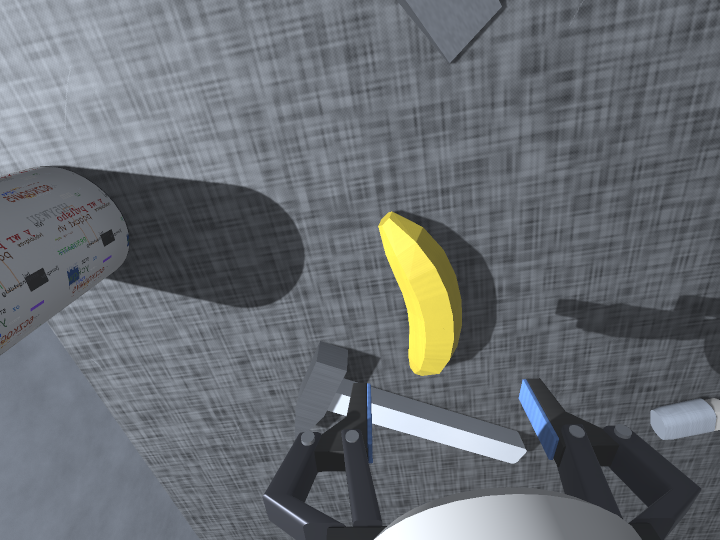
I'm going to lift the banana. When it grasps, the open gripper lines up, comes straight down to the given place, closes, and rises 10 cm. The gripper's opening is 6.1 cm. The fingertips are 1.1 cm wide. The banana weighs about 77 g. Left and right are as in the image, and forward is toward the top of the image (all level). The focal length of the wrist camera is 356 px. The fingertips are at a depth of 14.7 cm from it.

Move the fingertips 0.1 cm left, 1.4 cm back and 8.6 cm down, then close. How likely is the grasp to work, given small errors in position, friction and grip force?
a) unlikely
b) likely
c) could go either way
c
